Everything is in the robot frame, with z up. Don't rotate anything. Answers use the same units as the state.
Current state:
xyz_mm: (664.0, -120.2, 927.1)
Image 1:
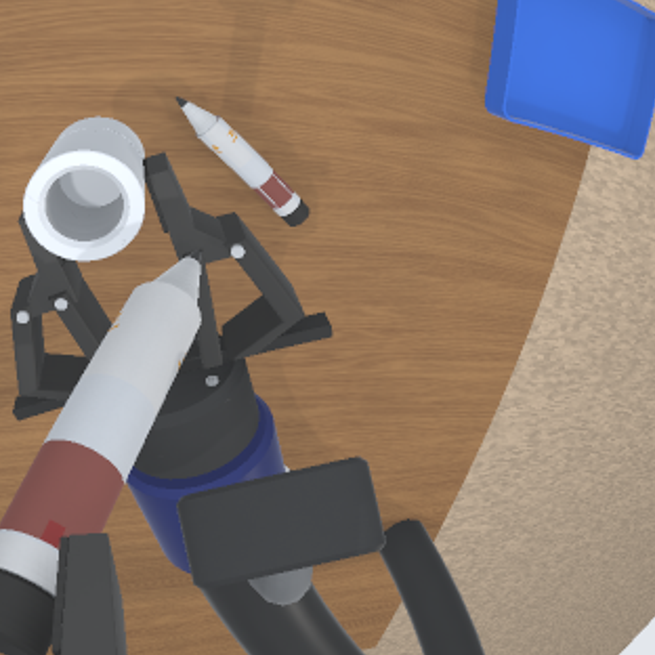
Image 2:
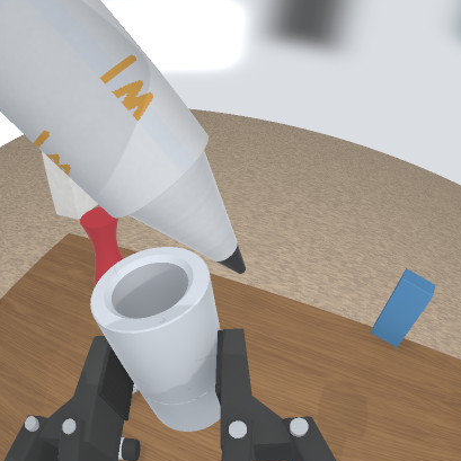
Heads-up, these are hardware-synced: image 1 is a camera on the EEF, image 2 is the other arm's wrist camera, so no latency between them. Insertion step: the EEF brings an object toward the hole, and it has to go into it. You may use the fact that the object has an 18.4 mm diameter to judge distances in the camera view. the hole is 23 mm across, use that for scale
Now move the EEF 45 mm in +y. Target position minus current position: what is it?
(0.0, 45.0, 0.0)
